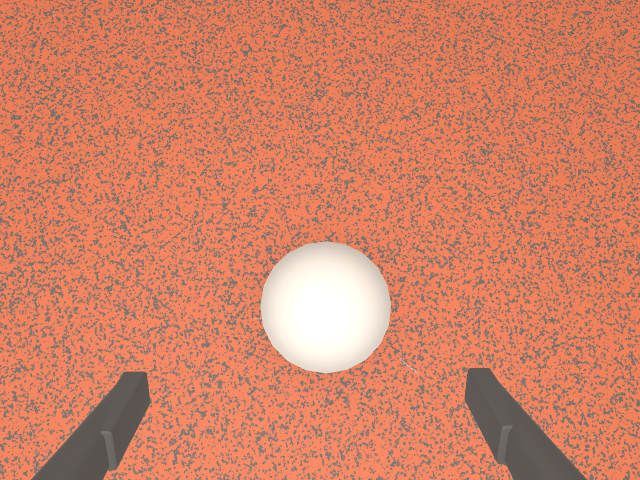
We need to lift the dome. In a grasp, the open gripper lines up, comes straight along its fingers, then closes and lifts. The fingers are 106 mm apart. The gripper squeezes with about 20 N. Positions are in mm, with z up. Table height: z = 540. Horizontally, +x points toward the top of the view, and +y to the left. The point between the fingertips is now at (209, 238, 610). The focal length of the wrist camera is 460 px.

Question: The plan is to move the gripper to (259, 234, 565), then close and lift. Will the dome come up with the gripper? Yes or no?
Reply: No

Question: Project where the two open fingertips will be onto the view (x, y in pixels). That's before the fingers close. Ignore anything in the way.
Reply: (202, 262) and (436, 261)

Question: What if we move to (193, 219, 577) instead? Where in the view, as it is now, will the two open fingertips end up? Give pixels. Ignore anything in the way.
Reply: (222, 422) and (488, 419)

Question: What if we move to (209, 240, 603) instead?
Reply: (152, 386) and (456, 382)
